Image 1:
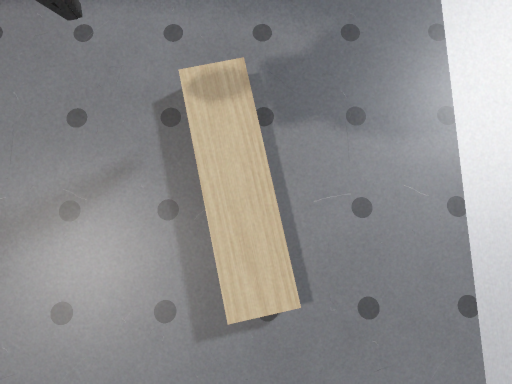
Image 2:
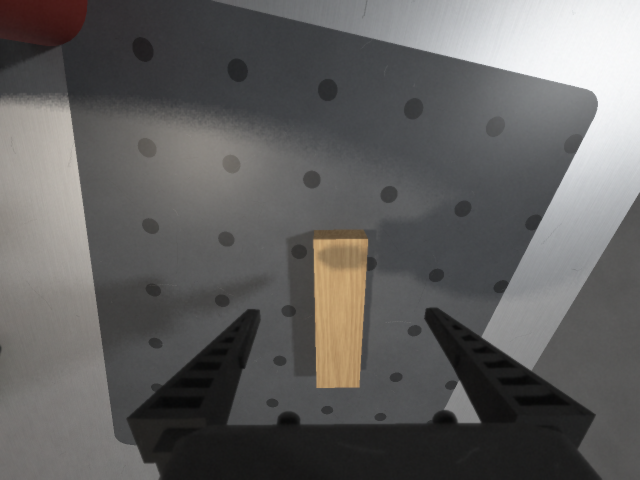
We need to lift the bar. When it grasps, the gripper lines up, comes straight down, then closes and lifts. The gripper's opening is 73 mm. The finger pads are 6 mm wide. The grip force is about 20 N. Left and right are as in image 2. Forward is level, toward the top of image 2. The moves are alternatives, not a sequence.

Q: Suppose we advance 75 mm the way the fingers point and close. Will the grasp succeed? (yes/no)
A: yes

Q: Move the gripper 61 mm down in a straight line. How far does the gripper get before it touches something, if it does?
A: All the way

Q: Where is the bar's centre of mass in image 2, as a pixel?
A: [338, 314]

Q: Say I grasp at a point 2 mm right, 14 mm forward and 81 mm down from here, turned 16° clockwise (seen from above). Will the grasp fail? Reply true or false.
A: true

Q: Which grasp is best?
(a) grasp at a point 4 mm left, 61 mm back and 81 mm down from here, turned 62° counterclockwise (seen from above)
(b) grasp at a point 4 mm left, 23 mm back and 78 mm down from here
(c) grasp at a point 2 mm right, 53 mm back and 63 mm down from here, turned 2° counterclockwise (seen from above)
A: (b)

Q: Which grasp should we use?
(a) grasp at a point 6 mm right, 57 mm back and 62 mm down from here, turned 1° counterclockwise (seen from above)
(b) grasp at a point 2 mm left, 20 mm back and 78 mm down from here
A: (b)

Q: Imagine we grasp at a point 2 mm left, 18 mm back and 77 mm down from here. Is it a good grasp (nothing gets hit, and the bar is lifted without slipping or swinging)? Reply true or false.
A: true

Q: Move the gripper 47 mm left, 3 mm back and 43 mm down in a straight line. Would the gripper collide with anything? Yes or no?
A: No

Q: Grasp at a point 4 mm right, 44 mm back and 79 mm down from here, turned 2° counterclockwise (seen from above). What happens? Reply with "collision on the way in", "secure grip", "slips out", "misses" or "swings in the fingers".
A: secure grip

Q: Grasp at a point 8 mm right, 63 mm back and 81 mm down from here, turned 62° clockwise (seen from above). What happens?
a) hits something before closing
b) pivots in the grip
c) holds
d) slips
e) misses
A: a
